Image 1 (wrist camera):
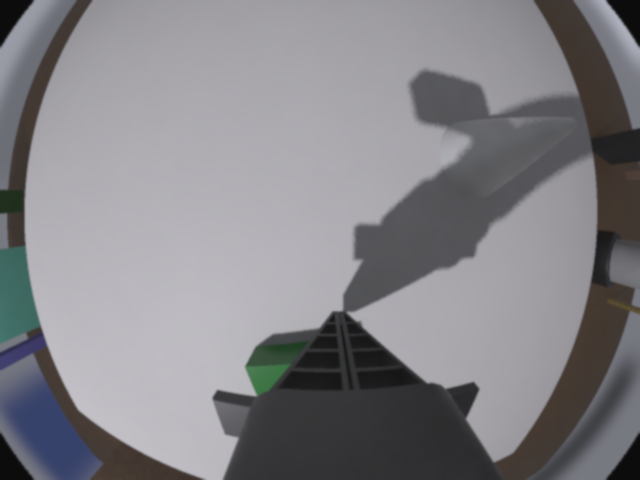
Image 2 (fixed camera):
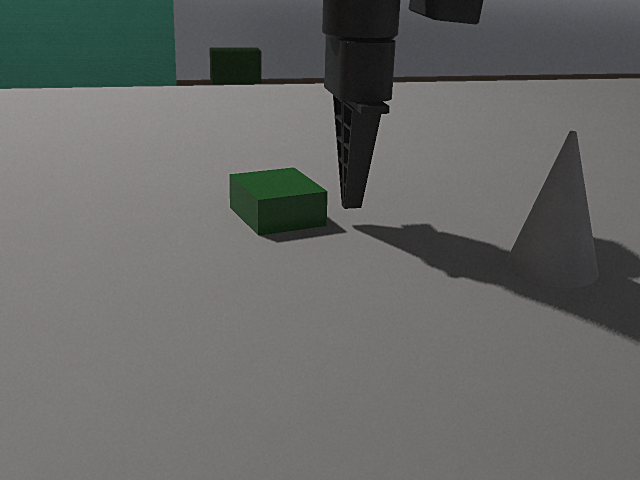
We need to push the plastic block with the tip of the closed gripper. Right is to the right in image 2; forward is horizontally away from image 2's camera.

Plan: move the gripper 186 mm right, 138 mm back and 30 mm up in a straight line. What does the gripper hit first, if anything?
The cone
